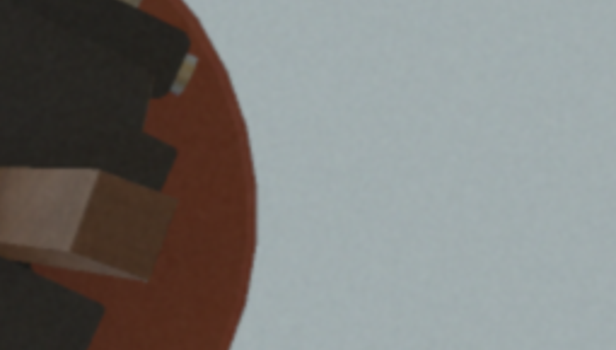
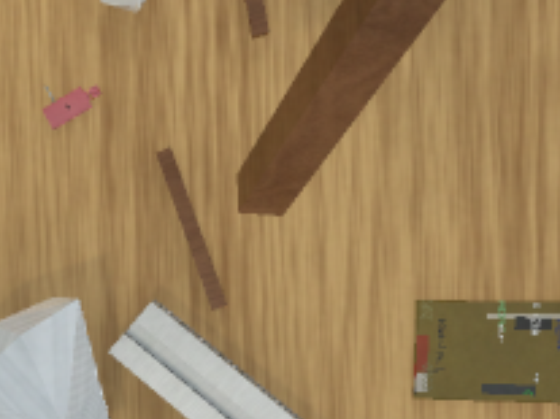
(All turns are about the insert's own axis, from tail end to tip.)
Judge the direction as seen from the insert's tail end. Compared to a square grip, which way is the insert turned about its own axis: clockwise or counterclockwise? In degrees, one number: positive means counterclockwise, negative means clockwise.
-5
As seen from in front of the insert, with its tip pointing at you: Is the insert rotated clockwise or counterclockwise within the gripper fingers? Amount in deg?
counterclockwise, 5°
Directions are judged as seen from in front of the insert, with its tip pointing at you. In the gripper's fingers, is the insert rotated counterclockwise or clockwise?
counterclockwise
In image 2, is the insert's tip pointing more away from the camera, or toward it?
away
